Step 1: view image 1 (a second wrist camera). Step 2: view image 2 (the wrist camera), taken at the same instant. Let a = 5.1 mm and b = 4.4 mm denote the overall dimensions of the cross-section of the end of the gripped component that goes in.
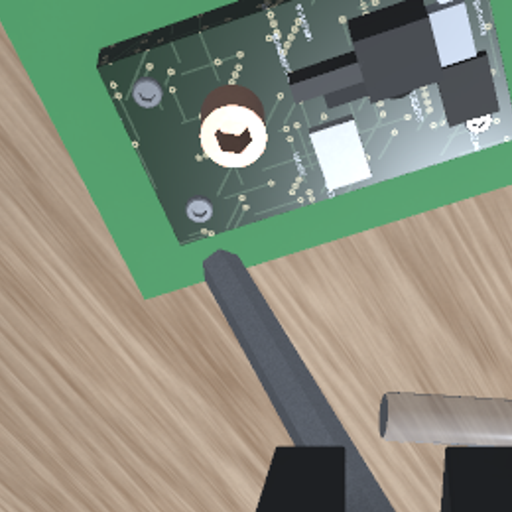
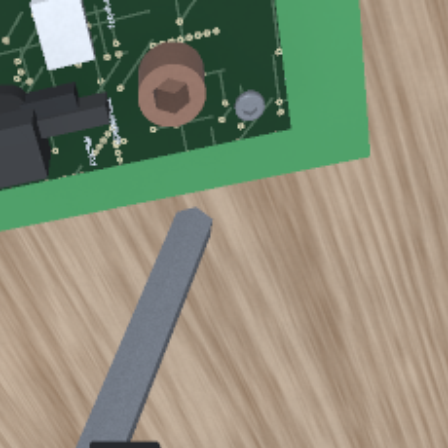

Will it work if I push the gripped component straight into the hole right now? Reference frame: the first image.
Not yet. Swing the gripped component's rear end 14 degrees left and 5 degrees away from the camera, pivoting on its tip. Twist it 17 degrees counterclockwise, as seen from its rear end. Move the gripped component 2 mm right and 1 mm towards the camera. Then push it straight in.
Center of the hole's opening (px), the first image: (233, 137)
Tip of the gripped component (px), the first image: (220, 266)
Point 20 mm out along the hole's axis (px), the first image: (236, 205)
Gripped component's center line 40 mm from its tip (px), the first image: (326, 448)
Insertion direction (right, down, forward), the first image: [-0.10, -0.67, 0.74]
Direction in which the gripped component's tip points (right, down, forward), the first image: [-0.34, -0.58, 0.74]
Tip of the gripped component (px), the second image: (194, 222)
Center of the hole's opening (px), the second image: (171, 96)
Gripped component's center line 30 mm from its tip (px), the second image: (125, 390)
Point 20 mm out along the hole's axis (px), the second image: (173, 169)
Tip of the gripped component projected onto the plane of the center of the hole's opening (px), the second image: (187, 91)
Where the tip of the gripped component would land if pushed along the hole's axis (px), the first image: (218, 142)
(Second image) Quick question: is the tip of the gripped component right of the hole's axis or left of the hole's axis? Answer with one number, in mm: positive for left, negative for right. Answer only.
-2
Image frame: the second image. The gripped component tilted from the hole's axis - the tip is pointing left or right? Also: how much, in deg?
Right, 15 degrees
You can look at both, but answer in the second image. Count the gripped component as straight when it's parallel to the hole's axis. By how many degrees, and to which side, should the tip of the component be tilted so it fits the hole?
15° to the left
